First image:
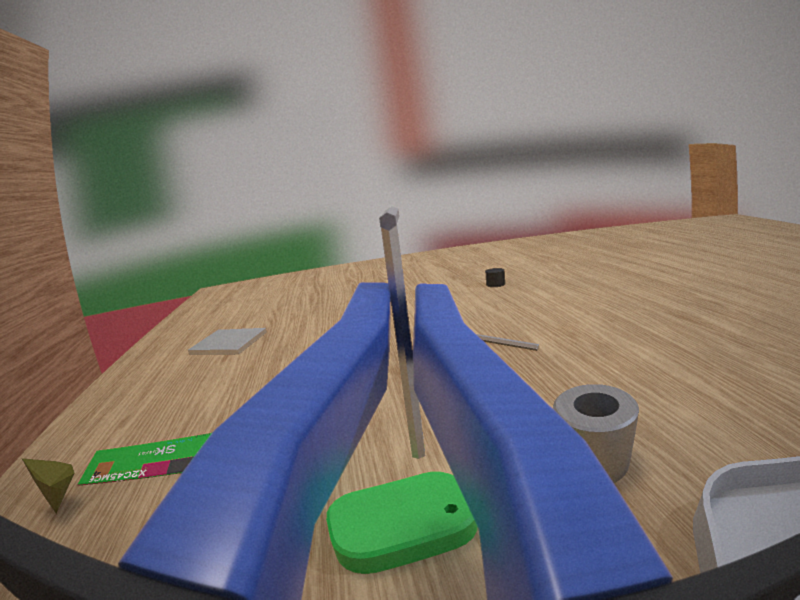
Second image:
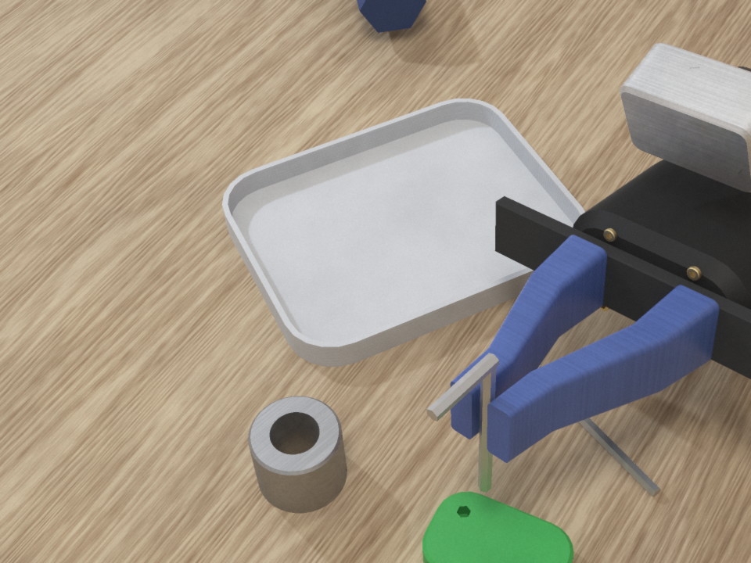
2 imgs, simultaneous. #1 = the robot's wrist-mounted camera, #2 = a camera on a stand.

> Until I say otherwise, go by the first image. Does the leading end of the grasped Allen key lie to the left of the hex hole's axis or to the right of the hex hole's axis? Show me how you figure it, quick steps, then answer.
Tip at (418, 455), hex hole at (451, 508)
Gap along the axis ≈ 25.6 mm
Pushed straight in, it lands at (426, 512)
Its miss has a component of 25.3 px to the left
Scale that way ≈ 2.97 px/mm
Offset = 25.3 / 2.97 = 8.5 mm
Final answer: left
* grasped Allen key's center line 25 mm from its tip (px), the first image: (409, 384)
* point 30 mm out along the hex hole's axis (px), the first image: (445, 439)
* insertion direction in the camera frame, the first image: [0.12, 0.95, 0.27]
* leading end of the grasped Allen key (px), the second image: (484, 487)
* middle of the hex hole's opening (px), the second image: (463, 511)
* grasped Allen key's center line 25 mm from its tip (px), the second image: (485, 447)
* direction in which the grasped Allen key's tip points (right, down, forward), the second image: [0.05, 0.65, 0.76]
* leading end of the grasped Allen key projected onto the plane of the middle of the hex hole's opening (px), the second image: (483, 524)
